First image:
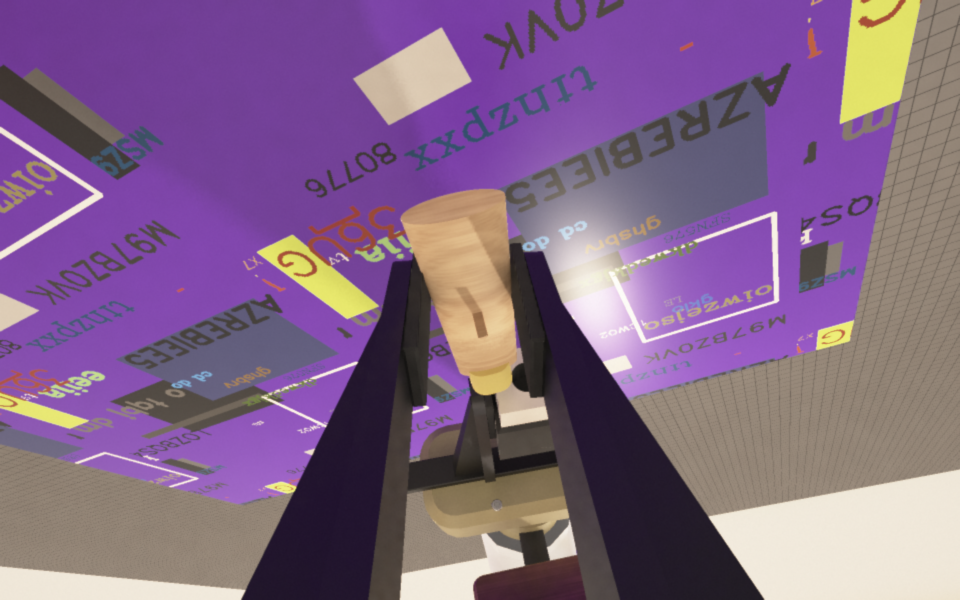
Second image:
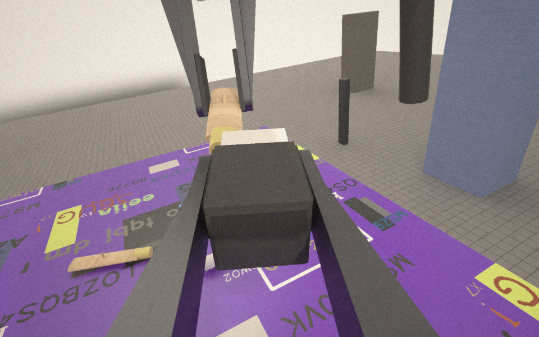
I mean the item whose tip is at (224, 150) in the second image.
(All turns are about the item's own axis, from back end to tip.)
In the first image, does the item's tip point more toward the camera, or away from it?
Away
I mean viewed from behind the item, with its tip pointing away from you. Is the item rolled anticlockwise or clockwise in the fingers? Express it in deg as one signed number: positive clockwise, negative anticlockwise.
-8
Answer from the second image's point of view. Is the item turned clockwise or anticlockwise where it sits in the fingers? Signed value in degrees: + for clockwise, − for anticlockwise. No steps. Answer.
8
